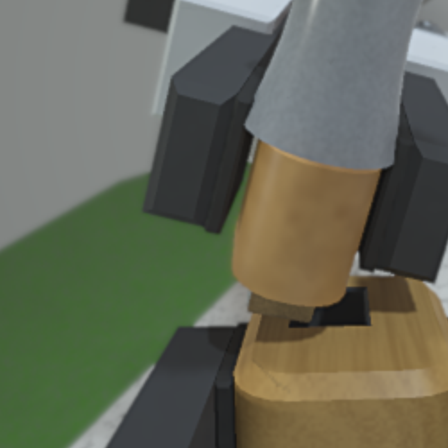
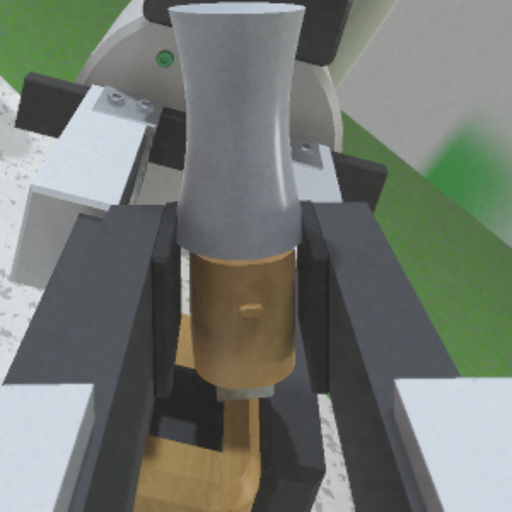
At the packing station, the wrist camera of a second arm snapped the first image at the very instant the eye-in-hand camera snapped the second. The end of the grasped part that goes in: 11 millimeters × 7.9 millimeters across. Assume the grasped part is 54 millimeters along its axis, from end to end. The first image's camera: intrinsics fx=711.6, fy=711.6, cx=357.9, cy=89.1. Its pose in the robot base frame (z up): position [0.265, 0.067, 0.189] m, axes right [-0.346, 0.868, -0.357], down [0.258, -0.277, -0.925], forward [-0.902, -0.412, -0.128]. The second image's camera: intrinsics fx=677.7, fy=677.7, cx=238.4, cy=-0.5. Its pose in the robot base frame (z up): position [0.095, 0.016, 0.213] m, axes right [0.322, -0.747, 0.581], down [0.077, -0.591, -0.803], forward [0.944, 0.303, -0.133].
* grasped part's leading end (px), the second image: (240, 376)
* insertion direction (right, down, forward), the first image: [0.01, 1.00, 0.09]
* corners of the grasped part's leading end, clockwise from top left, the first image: (249, 269), (303, 279), (308, 322), (247, 312)
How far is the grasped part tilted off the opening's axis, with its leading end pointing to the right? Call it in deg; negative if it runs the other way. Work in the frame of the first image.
-15
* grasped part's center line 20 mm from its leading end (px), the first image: (316, 150)
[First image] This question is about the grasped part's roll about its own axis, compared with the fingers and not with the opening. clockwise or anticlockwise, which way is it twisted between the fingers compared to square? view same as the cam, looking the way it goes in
anticlockwise
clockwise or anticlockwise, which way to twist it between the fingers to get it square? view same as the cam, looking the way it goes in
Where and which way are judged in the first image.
clockwise
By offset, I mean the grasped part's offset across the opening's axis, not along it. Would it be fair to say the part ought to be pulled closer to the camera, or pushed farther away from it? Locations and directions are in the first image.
pushed
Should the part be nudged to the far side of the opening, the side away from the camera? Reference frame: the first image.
Yes
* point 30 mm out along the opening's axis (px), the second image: (245, 215)
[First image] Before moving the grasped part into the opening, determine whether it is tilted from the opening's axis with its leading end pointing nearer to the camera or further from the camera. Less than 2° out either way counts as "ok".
further
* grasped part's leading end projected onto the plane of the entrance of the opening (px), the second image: (234, 393)
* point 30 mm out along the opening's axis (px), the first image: (326, 82)
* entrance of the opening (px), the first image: (330, 305)
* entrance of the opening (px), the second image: (188, 403)
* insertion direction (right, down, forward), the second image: [-0.27, 0.94, 0.19]
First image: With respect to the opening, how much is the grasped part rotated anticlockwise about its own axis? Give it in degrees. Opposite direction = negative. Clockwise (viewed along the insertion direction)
7
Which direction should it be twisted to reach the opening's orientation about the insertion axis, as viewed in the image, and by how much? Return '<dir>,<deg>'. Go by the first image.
clockwise,7
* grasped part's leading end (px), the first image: (277, 294)
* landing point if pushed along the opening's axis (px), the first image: (278, 318)
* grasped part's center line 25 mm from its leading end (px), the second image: (238, 208)
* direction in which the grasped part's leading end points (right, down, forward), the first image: [-0.26, 0.94, 0.21]
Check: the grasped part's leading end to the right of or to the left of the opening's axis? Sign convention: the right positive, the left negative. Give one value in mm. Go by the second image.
6
